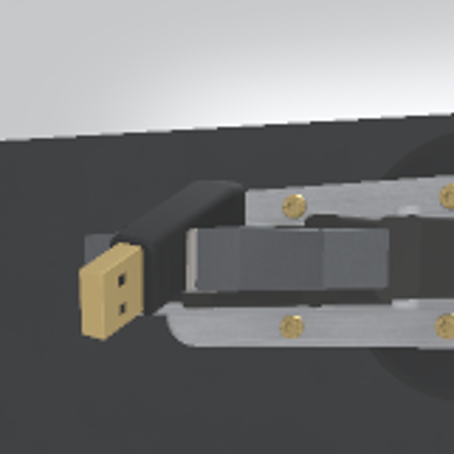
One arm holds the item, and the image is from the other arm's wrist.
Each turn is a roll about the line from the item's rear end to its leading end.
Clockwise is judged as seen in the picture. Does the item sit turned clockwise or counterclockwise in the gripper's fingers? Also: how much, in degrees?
Clockwise, 13.5°
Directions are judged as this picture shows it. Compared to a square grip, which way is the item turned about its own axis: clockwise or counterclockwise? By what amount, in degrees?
Clockwise, 13.5°
